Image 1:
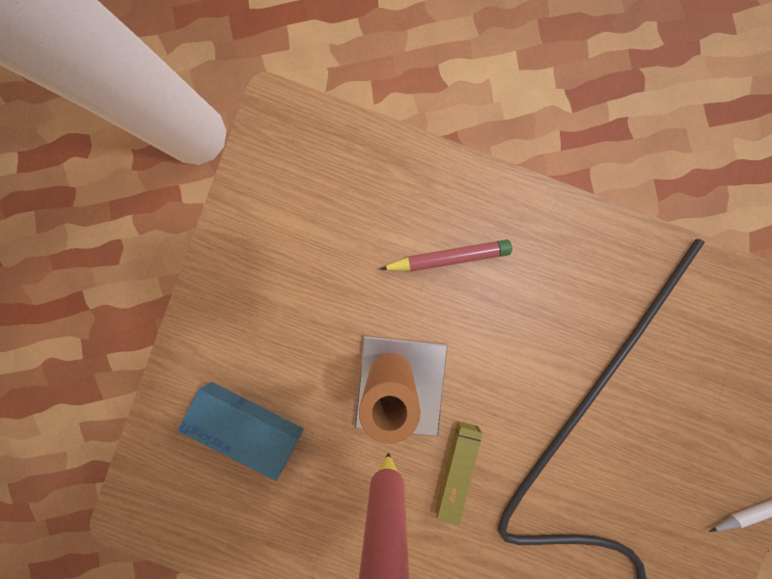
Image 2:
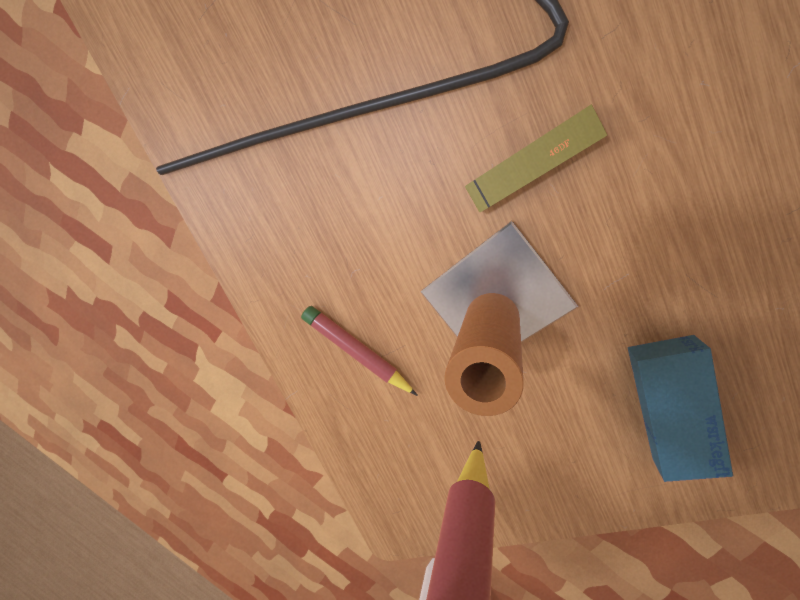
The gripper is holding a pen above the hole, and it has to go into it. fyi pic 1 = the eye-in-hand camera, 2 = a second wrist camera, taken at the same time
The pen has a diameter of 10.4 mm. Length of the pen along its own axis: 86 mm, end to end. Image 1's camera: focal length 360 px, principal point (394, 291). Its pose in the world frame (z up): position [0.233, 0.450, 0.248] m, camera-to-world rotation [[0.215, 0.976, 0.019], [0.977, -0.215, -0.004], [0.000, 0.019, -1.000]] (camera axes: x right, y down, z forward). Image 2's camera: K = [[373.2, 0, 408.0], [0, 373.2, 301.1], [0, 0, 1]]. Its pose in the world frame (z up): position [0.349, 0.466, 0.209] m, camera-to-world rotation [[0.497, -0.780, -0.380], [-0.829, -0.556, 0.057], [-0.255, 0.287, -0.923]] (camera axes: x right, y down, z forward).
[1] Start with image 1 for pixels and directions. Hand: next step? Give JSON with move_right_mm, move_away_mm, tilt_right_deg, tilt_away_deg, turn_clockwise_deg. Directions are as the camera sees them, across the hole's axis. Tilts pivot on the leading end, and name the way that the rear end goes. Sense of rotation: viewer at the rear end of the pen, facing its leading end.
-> {"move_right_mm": -0.1, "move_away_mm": -1.9, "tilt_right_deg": 0, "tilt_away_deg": 0, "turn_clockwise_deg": 0}

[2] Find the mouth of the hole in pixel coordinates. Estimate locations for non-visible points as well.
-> (389, 413)

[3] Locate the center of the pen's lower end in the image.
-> (388, 454)

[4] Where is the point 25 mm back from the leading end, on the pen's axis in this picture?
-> (386, 496)

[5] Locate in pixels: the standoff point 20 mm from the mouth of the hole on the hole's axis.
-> (388, 431)

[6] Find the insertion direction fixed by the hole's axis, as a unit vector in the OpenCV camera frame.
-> [0.00, -0.02, 1.00]

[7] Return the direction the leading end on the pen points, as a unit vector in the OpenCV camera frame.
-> [0.00, -0.02, 1.00]

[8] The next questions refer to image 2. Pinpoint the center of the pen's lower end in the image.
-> (478, 442)

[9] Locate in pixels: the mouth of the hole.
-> (482, 382)

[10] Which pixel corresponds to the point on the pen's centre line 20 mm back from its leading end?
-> (471, 500)

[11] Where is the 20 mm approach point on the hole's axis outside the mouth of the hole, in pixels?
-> (478, 414)

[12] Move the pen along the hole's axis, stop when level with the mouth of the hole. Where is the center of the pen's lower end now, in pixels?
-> (486, 379)

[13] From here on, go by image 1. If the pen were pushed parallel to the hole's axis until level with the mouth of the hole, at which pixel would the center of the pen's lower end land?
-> (389, 417)

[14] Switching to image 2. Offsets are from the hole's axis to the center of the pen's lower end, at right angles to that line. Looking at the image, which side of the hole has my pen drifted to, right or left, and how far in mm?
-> Right, 1.2 mm

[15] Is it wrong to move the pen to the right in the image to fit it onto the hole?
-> Yes
